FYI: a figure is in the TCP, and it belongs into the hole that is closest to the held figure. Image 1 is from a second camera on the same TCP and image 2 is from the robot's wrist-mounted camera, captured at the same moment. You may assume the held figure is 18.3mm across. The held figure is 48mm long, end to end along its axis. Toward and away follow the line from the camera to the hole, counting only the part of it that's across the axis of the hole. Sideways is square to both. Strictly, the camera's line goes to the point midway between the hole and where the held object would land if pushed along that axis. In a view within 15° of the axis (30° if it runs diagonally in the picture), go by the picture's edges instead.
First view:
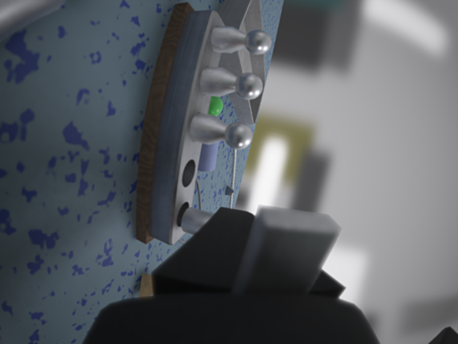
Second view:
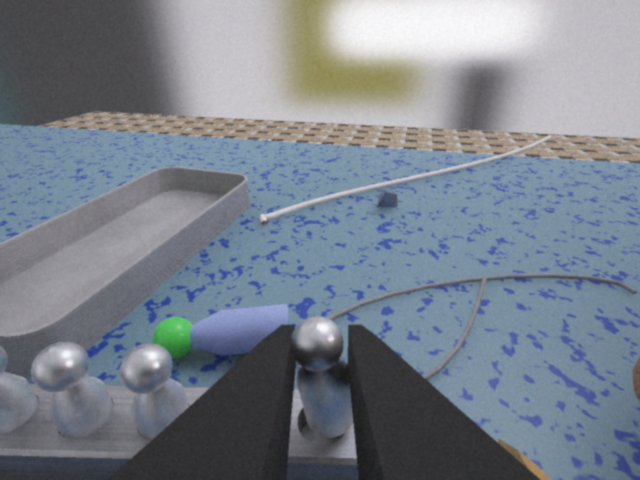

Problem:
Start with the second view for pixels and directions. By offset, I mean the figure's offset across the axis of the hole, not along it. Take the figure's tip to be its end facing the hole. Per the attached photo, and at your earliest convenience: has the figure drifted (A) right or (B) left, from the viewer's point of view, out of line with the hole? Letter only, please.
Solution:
A
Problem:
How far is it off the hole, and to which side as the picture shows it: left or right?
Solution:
3.0 mm to the right
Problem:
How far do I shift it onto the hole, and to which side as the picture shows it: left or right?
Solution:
3.0 mm to the left
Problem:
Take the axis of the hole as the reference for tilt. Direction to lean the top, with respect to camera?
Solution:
Away from the camera.
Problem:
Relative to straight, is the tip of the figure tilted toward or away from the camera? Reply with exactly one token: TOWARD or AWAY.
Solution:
AWAY
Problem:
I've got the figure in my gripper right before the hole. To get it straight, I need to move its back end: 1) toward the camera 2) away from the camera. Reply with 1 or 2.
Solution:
2
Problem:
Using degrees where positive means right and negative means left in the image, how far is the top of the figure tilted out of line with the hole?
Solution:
-6°
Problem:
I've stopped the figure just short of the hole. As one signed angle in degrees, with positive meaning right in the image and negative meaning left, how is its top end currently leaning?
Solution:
-6°
